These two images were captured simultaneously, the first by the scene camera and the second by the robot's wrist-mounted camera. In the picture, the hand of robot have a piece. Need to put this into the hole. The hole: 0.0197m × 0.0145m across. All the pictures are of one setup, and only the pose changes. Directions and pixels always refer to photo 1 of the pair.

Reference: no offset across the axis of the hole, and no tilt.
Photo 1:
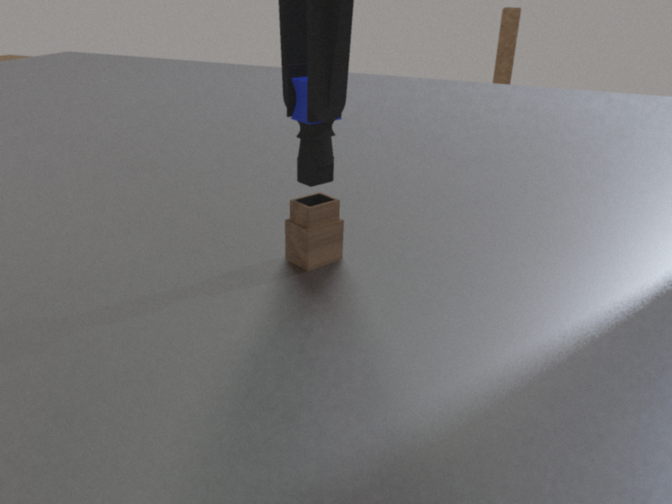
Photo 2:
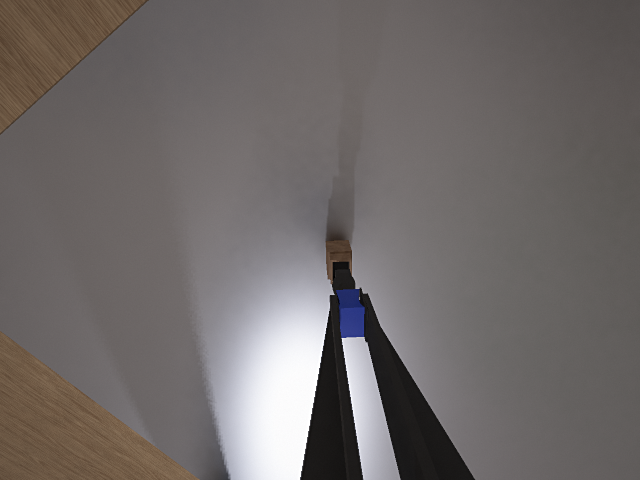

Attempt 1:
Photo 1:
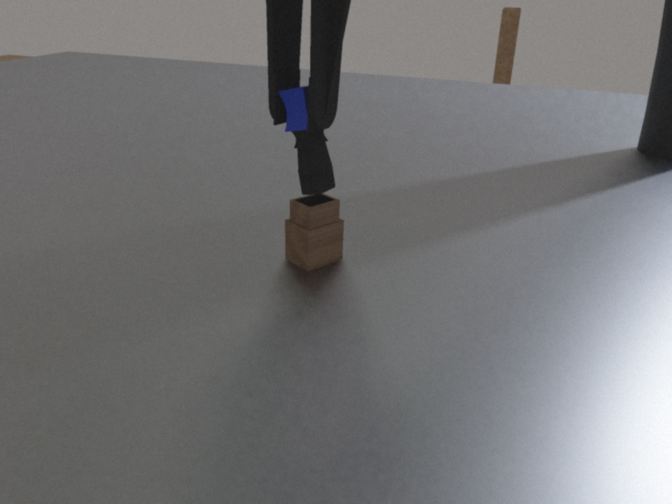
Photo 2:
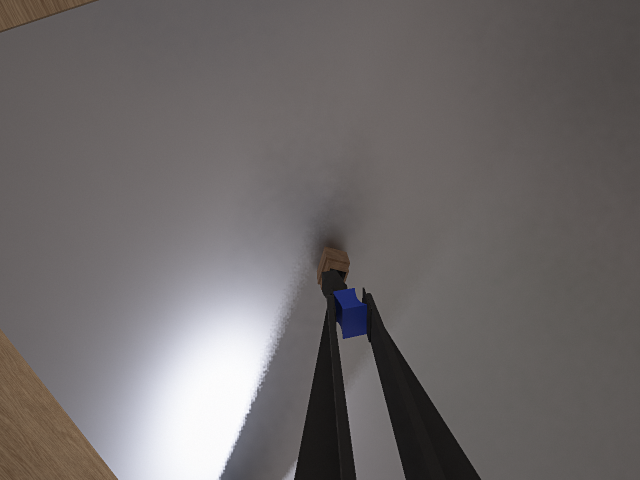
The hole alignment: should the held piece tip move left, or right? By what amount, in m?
left, 0.002 m

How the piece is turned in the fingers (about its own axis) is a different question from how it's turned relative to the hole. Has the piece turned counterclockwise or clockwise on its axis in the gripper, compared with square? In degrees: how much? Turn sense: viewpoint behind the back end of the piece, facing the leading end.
0°

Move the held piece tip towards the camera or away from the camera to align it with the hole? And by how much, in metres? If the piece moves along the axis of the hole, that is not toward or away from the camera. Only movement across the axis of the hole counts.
away, 0.007 m

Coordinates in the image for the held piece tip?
(319, 191)

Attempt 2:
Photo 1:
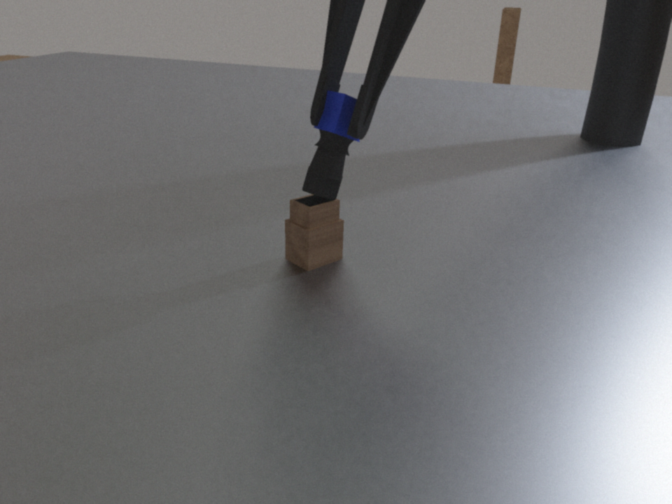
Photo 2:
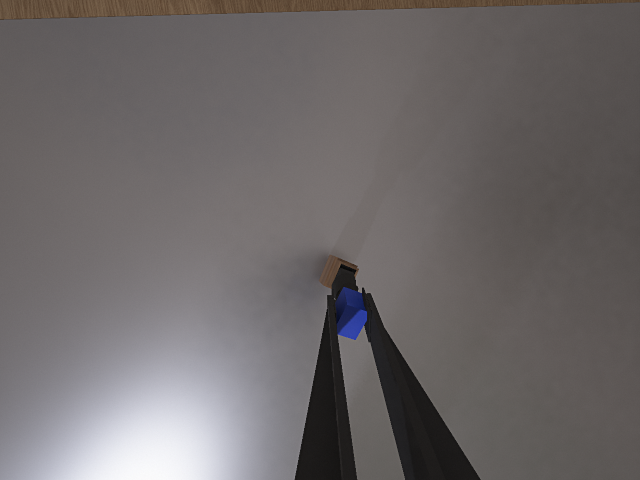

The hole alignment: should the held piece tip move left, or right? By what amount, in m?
left, 0.002 m

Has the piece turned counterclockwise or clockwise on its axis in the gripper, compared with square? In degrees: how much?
clockwise, 25°

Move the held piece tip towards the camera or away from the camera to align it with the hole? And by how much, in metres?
away, 0.001 m

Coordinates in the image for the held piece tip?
(318, 195)

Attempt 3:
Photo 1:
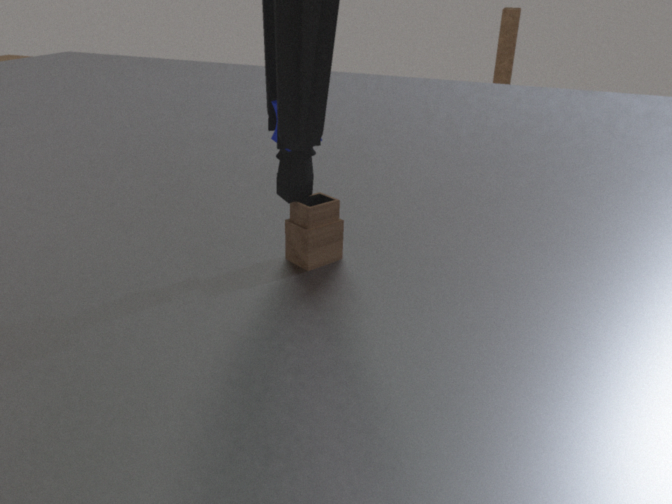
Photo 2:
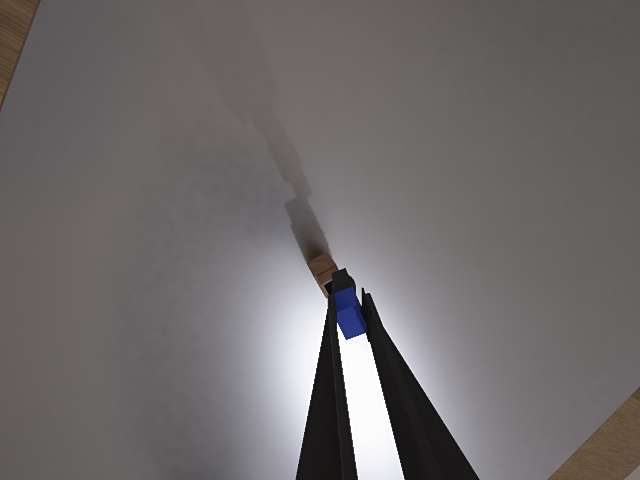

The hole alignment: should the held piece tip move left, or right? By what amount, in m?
right, 0.012 m

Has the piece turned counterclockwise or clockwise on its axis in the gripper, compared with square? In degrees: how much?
counterclockwise, 22°

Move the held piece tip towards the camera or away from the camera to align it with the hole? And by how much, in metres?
towards, 0.002 m

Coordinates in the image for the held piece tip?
(294, 194)
